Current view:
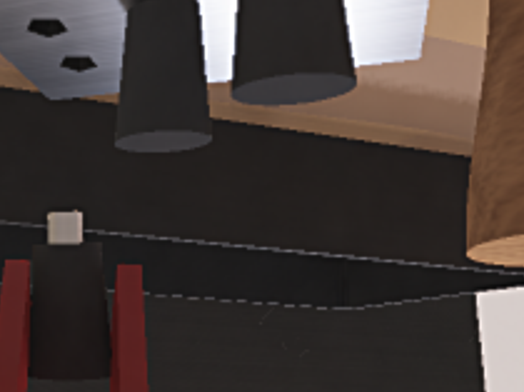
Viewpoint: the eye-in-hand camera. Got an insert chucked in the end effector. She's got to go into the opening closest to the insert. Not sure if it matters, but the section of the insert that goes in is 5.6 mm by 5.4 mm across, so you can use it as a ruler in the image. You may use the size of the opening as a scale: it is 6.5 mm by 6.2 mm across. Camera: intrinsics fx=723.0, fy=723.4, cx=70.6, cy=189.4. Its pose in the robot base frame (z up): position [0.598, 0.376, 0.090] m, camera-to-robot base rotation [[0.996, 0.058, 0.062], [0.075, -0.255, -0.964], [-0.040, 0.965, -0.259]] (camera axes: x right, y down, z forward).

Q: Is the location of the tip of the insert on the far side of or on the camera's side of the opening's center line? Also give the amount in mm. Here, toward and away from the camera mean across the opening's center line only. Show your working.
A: Tip at (65, 212), opening at (78, 63)
Gap along the axis ≈ 28.3 mm
Pushed straight in, it lands at (72, 53)
Its miss has a component of 9.6 px towards the camera
Scale that way ≈ 2.46 px/mm
Offset = 9.6 / 2.46 = 3.9 mm
=> 3.9 mm to the camera's side
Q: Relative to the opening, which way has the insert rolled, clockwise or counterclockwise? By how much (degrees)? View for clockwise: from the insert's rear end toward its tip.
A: Hard to tell from this view: probably between 35° clockwise and 1° clockwise. I'd look again from closer, or from another side.
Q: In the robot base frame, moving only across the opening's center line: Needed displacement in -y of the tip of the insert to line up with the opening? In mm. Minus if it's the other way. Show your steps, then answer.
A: Move right ≈ 1.1 mm, along [1.00, 0.06, 0.00]
Move away from the camera ≈ 3.9 mm, along [0.06, -1.00, 0.00]
y: 1.1 × 0.06 + 3.9 × -1.0 = -3.8 mm
=> 3.8
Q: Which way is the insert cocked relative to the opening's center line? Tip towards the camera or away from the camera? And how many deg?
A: 10° towards
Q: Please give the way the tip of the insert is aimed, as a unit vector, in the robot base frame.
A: [-0.09, 0.17, -0.98]
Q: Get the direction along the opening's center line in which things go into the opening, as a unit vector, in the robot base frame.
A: [0.00, 0.00, -1.00]
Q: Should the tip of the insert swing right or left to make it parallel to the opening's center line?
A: Right
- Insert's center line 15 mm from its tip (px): (68, 305)
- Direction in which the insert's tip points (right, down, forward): [-0.03, -1.00, 0.08]
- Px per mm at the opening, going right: 5.6
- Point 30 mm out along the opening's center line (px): (71, 228)
